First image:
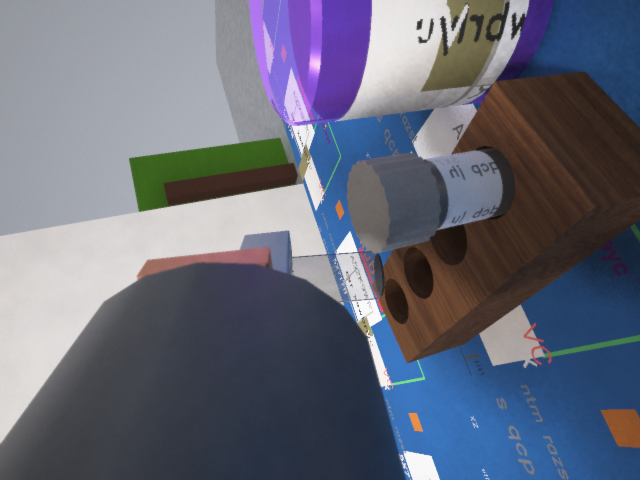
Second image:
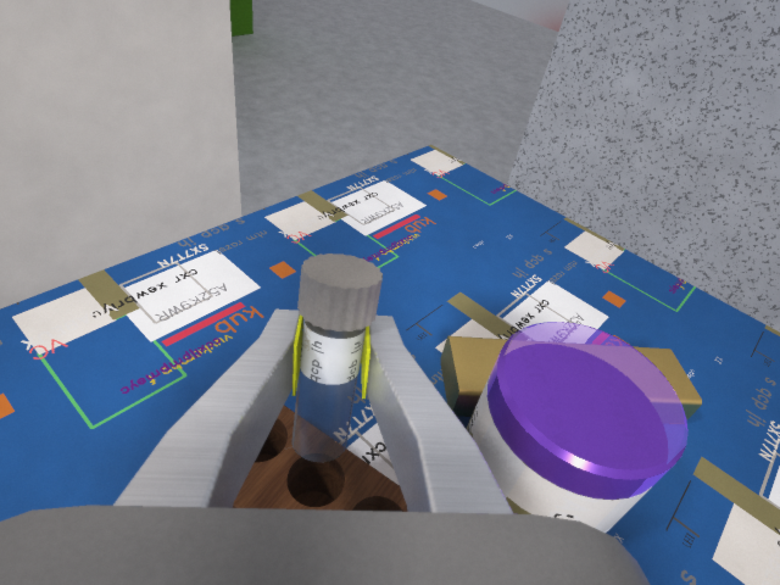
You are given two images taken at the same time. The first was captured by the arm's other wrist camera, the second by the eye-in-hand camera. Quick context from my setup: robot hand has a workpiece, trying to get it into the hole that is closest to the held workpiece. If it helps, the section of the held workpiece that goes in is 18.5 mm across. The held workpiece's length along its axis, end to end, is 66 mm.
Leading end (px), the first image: (379, 274)
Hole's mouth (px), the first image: (417, 272)
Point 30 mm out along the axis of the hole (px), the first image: (345, 292)
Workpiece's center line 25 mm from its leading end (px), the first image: (313, 279)
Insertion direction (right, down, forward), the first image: [0.93, -0.20, 0.31]
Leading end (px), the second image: (319, 443)
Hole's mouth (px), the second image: (316, 479)
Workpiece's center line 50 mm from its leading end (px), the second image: (336, 317)
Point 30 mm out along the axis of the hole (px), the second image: (320, 431)
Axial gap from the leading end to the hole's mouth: 13.4 mm
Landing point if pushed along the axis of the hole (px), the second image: (317, 464)
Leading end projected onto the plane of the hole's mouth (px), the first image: (409, 266)
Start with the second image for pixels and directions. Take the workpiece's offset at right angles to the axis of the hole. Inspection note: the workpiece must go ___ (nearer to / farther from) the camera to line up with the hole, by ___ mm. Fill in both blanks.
Nearer to, 5.7 mm
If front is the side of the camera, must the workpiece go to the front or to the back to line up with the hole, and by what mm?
To the front, 5.7 mm.
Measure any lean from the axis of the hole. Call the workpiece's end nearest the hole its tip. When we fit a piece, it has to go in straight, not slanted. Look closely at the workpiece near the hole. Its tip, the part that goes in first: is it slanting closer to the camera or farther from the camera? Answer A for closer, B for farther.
A
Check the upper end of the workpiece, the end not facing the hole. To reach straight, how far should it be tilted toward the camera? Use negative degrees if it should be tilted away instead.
15°
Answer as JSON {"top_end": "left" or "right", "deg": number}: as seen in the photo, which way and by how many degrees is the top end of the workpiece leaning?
{"top_end": "right", "deg": 2}
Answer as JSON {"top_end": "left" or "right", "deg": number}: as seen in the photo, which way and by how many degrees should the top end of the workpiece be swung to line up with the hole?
{"top_end": "left", "deg": 2}
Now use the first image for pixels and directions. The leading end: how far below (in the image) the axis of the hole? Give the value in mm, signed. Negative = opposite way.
-3.1
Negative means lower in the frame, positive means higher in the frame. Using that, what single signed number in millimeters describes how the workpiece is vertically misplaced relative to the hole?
+3.1 mm
